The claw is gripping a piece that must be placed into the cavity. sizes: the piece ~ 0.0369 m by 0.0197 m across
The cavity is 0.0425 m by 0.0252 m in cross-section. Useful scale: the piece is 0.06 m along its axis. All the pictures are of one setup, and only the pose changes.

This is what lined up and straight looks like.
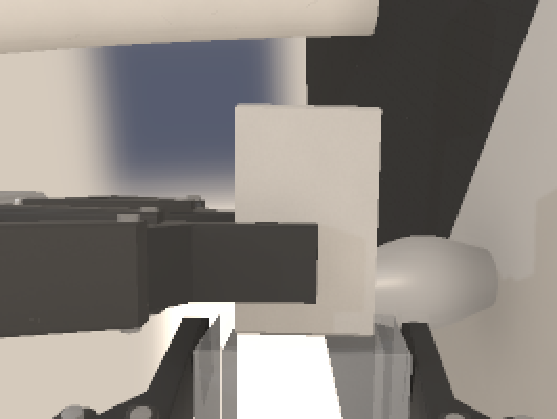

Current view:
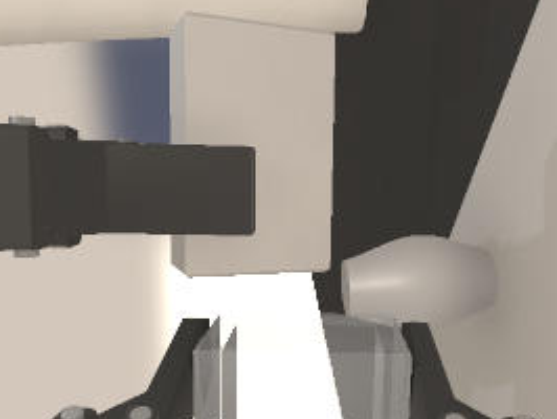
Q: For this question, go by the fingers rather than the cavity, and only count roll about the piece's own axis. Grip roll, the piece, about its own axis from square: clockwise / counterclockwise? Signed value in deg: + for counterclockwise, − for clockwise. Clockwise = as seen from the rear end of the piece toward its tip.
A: +24
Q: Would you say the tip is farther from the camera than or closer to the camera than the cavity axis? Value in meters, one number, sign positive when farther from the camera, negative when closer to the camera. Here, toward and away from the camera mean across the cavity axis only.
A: -0.0091
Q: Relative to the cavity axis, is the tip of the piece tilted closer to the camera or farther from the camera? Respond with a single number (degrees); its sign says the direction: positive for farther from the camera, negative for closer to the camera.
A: -2
